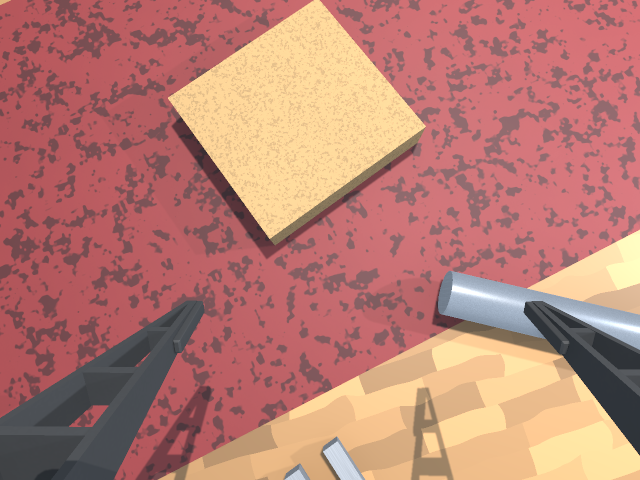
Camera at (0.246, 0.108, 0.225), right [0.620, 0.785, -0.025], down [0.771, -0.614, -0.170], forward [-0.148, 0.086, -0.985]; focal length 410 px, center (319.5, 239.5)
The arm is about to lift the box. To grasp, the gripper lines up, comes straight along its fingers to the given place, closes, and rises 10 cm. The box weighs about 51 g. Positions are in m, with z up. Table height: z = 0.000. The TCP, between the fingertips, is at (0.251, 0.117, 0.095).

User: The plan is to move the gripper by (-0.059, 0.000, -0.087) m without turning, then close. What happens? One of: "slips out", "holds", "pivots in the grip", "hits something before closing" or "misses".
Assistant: slips out

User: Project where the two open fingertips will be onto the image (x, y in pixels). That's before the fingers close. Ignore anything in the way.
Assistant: (190, 221) and (373, 221)

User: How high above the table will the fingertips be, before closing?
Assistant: 0.009 m

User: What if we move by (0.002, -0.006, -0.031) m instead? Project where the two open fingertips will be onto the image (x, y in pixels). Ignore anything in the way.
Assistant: (219, 322) and (477, 323)

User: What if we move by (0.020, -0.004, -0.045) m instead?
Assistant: (258, 351) and (500, 352)
